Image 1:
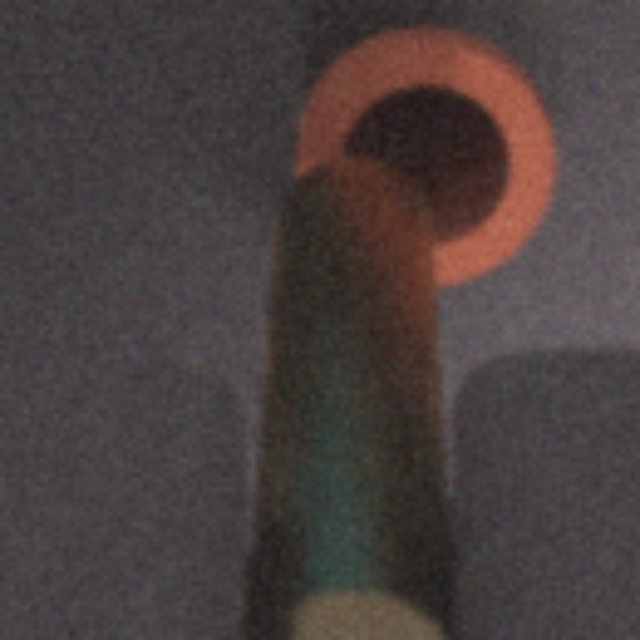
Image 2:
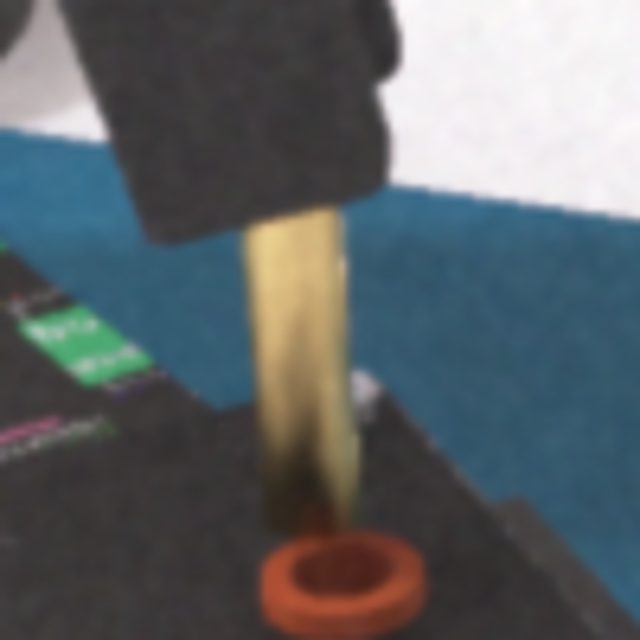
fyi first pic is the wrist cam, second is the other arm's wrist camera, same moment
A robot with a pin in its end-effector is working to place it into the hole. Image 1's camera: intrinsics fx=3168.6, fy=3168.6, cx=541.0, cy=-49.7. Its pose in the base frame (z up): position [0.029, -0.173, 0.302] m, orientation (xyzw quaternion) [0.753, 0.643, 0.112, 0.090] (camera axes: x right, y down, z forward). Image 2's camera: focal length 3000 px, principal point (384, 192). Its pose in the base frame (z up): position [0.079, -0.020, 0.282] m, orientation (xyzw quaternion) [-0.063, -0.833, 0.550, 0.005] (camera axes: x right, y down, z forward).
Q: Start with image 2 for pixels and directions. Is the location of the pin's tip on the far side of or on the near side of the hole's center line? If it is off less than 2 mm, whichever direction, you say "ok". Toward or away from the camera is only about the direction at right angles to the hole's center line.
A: far side
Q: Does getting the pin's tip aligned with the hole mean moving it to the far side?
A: no
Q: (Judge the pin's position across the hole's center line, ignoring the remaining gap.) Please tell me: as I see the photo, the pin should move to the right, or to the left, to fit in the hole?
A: To the right
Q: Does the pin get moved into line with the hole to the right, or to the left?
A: right
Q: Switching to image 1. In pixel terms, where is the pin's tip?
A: (354, 231)
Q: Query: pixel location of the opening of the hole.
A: (425, 165)
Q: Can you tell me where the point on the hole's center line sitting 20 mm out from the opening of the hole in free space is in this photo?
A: (436, 381)
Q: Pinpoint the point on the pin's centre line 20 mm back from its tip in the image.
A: (351, 464)
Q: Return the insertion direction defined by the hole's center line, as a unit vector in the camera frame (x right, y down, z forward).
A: [-0.05, -0.28, 0.96]
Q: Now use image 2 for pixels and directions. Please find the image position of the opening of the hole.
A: (342, 571)
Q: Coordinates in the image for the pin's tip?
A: (313, 517)
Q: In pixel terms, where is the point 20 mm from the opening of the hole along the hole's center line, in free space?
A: (319, 271)
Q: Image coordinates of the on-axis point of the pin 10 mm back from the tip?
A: (301, 371)
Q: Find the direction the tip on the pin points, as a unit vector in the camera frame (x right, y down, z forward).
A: [0.06, 0.92, 0.40]
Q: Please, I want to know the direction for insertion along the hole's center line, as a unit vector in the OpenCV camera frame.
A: [0.06, 0.92, 0.40]
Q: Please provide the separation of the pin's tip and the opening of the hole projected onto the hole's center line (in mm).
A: 2
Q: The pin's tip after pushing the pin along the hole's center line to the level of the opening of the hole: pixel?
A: (316, 549)
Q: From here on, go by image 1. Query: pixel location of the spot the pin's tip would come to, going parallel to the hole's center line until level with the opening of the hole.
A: (354, 210)
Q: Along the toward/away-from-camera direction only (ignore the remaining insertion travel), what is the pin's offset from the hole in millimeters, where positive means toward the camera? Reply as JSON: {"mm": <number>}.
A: {"mm": -2}
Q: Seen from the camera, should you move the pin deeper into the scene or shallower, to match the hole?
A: Shallower
